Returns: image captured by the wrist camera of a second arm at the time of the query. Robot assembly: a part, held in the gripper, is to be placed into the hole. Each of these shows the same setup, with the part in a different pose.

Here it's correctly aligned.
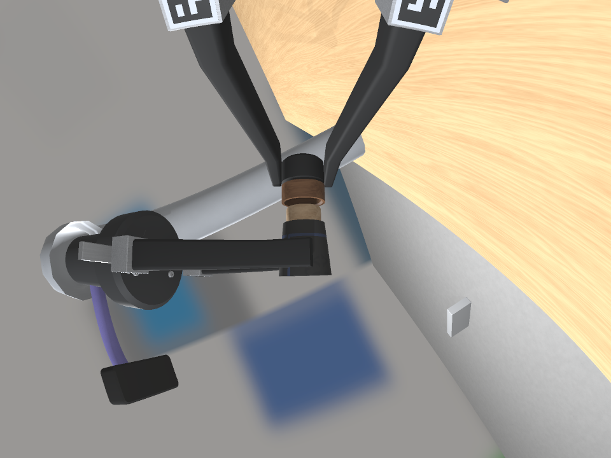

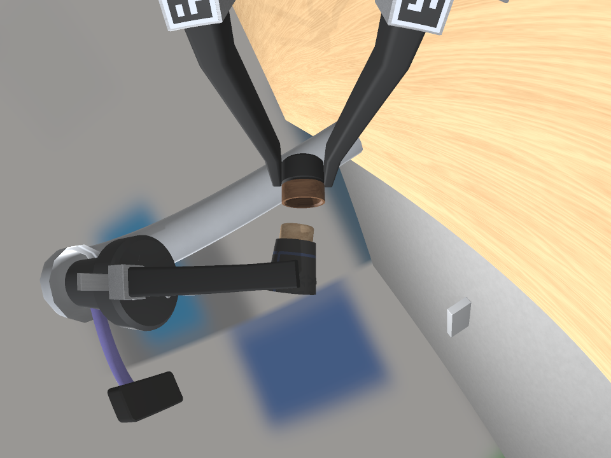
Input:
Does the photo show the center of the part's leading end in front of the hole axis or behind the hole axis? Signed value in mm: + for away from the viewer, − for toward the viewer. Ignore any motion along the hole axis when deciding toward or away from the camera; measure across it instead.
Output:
5.8

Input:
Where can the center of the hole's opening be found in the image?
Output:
(303, 202)

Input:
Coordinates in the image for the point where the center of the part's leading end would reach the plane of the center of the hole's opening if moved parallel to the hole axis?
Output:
(297, 205)

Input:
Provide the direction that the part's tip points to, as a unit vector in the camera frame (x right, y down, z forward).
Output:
[0.10, -0.98, 0.17]

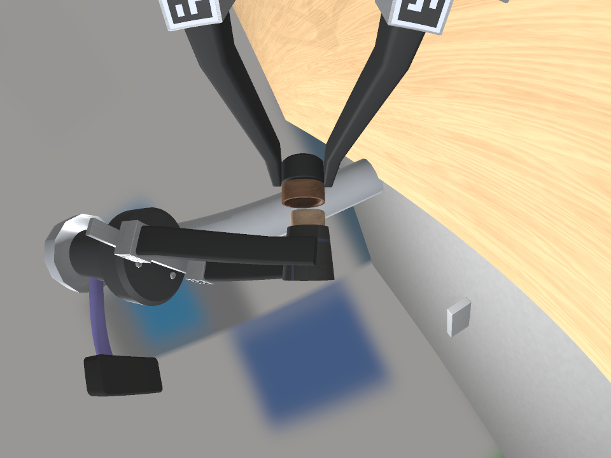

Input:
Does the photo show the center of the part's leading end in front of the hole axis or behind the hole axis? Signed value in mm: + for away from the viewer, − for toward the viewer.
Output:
0.5

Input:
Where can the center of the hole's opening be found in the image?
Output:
(303, 202)

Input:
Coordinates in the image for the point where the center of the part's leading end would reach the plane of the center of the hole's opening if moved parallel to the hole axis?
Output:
(307, 203)

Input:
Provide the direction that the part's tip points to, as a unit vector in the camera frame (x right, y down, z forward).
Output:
[-0.01, -0.99, 0.14]
